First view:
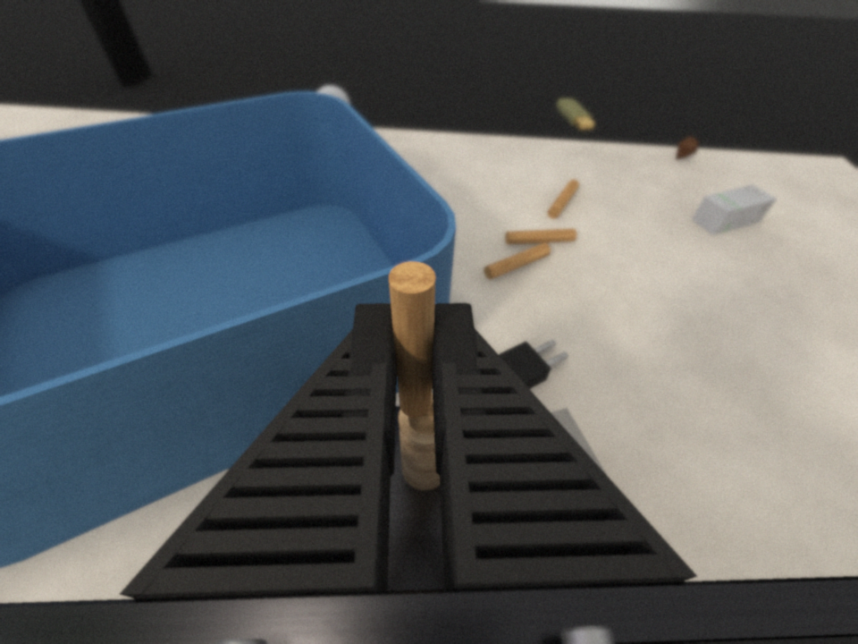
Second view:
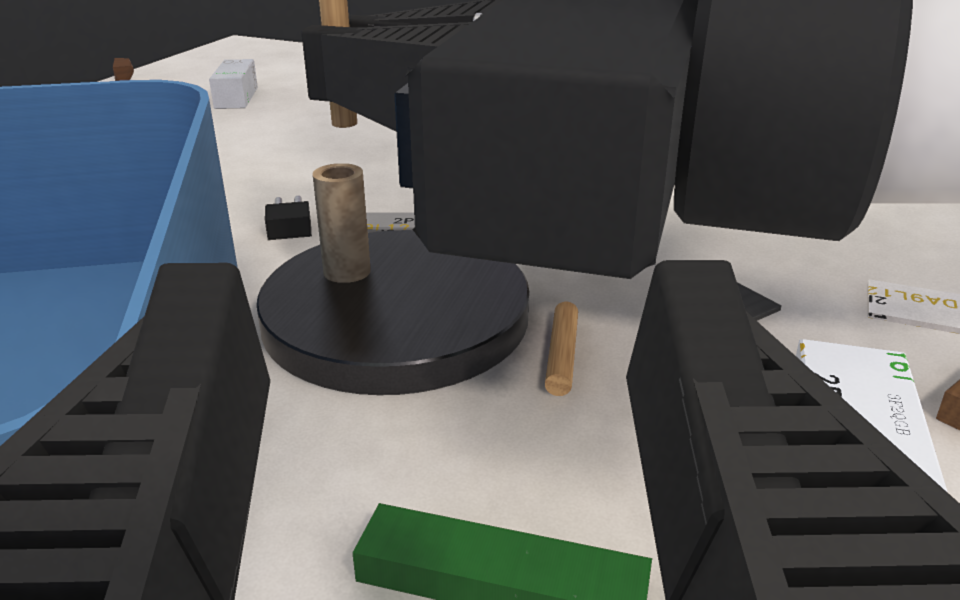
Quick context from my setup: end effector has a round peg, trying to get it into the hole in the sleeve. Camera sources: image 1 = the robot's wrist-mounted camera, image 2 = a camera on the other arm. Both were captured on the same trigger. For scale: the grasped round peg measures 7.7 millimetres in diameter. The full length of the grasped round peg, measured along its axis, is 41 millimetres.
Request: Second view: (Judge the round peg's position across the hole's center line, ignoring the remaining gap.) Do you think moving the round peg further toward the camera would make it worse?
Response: Yes
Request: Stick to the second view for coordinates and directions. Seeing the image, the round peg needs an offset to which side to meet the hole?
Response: The left
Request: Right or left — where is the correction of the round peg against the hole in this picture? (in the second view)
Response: Left
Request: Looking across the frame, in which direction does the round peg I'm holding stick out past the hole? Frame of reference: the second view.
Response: To the right.
